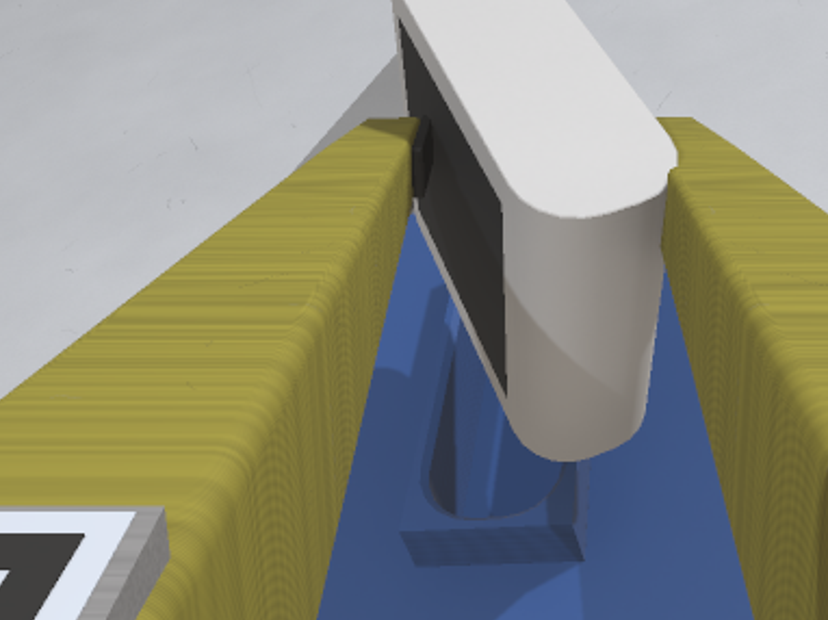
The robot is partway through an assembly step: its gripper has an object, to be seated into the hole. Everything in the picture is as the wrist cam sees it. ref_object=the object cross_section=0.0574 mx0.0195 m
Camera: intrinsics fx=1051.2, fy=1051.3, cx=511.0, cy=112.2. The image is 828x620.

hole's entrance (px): (508, 356)
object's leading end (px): (520, 297)
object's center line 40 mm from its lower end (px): (518, 103)
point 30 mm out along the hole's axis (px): (462, 221)
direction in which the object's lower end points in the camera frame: [0.01, 0.74, 0.67]
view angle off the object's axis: 38 deg
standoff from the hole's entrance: 16.6 mm
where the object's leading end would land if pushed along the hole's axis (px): (543, 369)
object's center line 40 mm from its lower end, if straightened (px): (451, 84)
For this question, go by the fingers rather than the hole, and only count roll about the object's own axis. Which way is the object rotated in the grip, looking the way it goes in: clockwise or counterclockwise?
counterclockwise
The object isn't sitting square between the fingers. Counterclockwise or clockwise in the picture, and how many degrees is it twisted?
Counterclockwise, 23°
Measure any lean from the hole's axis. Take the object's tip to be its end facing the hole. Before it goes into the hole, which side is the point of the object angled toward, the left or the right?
It's angled toward the left.
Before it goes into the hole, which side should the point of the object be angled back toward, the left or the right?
It should be angled back toward the right.
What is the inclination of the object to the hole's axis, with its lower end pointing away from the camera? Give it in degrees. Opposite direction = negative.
+11
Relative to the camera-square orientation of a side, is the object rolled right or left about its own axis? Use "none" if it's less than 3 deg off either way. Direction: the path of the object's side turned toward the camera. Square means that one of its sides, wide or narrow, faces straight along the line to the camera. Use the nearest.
right
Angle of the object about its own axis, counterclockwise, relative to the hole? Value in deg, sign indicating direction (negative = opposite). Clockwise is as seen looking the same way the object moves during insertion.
+28
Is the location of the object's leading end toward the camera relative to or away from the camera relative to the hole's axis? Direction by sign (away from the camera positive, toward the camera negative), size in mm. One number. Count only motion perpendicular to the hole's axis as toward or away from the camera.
-5.3
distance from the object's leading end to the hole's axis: 7.1 mm
